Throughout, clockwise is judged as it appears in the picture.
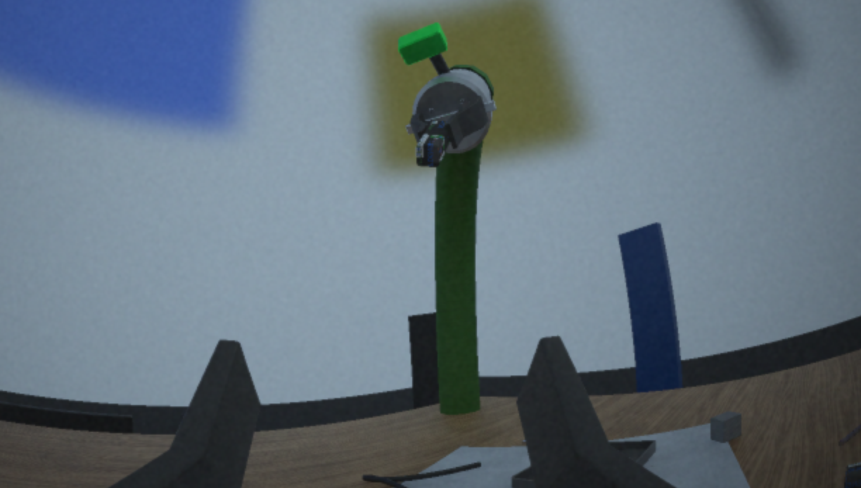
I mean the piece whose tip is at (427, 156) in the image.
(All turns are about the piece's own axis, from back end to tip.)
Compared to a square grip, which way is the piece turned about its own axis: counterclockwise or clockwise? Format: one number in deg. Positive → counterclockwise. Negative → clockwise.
-18
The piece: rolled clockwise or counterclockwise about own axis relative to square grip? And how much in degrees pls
Clockwise, 18°
